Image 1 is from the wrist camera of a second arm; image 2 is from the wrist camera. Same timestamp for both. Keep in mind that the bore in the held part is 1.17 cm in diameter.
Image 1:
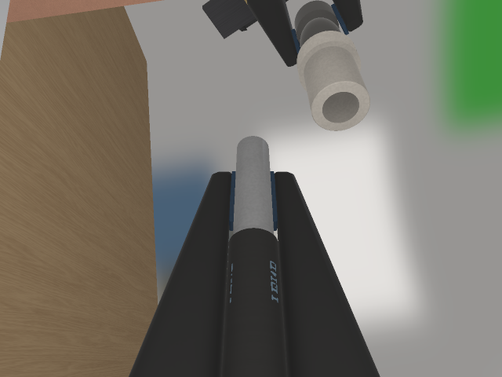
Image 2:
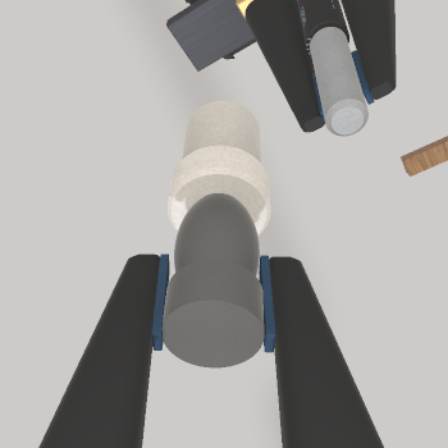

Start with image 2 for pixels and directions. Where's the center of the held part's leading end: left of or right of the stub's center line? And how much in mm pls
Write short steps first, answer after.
Leading end at (222, 133), stub at (347, 121)
Gap along the axis ≈ 1.5 mm
Pushed straight on, it lands at (222, 130)
Its miss has a component of 124.9 px left
Scale that way ≈ 4.0 px/mm
Offset = 124.9 / 4.0 = 31.2 mm
Answer: left, 31.2 mm
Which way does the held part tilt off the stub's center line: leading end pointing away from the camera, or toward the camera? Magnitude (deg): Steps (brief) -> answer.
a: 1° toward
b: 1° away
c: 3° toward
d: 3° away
Leading end at (222, 133)
50 mm back along its center line: (216, 267)
If it were straight, that would be at (223, 277)
The difference has a component of 10.1 px toward the camera
At about 3.57 px/mm, that's 10.1 / 3.57 = 2.8 mm
Its back end leans asin(2.8 / 50) = 3° that way, so its leading end points away from the camera
Answer: d
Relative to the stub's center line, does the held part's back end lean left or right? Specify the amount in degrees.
left, 1°
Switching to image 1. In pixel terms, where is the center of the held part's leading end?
(340, 107)
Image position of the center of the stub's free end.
(252, 146)
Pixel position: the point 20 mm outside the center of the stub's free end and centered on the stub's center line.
(252, 115)
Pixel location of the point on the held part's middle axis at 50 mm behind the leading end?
(320, 39)
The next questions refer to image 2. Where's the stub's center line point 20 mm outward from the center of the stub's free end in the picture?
(359, 169)
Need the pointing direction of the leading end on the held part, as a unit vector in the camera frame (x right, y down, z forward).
[0.05, -0.69, 0.72]
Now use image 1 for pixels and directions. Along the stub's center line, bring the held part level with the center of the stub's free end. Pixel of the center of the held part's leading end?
(341, 110)
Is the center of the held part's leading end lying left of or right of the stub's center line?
right
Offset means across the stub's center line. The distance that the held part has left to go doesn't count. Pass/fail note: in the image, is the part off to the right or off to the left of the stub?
Off to the right
